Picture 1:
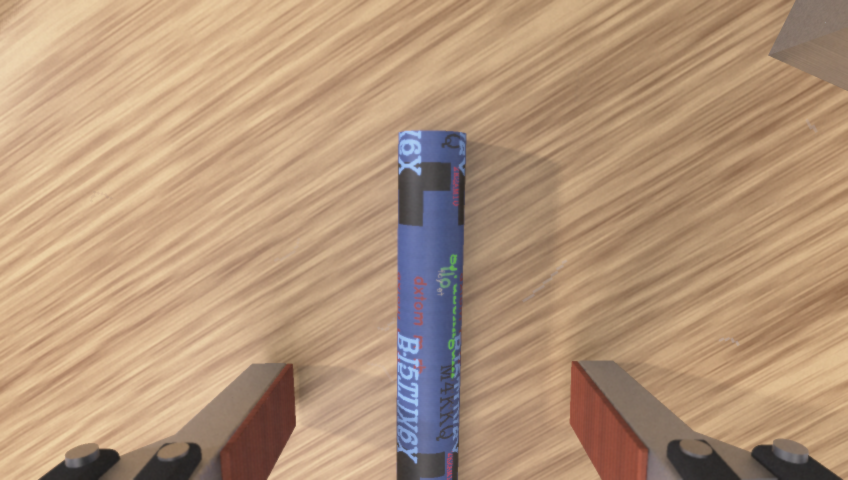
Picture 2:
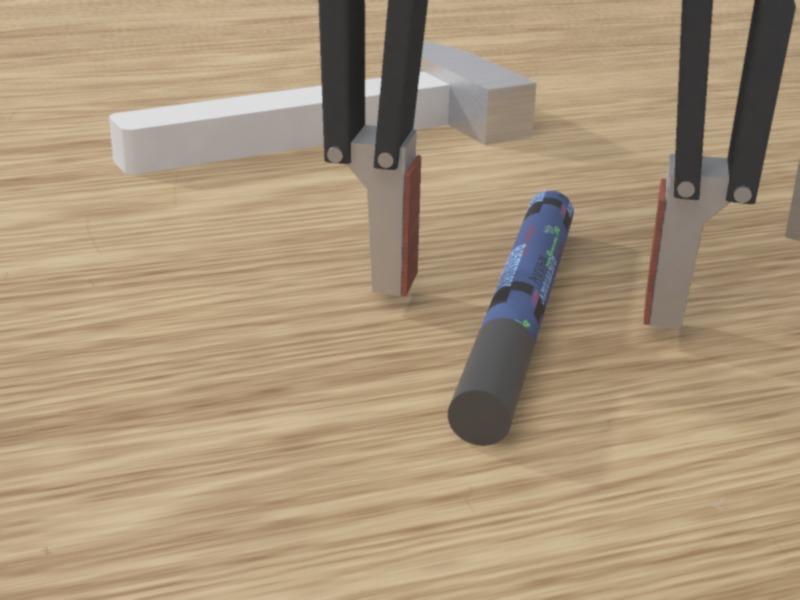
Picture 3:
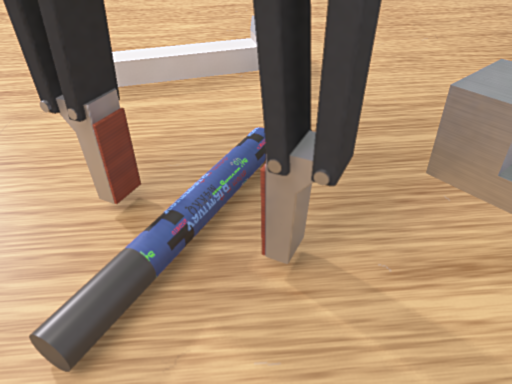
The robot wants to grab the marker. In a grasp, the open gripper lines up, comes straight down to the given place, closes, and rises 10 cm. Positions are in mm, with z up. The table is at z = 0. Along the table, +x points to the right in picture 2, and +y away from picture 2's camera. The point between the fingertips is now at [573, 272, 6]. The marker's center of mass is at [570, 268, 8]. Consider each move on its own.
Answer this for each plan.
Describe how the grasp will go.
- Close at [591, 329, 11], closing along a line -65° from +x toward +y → It slips out of the fingers as they lift.
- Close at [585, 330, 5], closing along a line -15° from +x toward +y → It's held firmly, and lifts cleanly.
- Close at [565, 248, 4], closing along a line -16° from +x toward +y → It's held firmly, and lifts cleanly.
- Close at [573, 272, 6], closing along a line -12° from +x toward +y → It's held firmly, and lifts cleanly.
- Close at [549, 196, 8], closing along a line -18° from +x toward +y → It's held firmly, and lifts cleanly.
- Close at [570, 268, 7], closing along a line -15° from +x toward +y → It's held firmly, and lifts cleanly.
